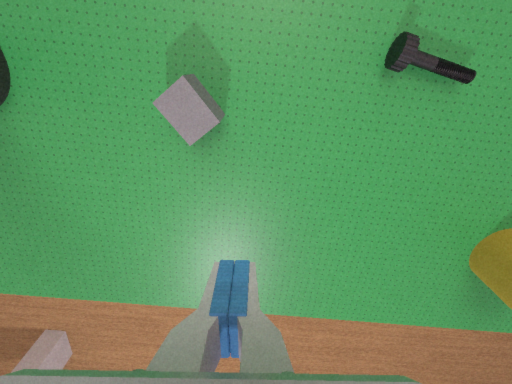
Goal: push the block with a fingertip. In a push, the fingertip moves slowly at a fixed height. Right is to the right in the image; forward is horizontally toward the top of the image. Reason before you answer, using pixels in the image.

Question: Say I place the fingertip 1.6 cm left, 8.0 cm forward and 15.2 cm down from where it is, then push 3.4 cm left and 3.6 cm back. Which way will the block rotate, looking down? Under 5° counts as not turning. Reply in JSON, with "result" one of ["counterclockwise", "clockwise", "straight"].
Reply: Center of mass: (191, 109)
Path: (228, 72) to (191, 117)
Looking along the push, its line passes 0.5 cm left of the center of mass.
Pushing on the left turns it clockwise.
Answer: {"result": "clockwise"}
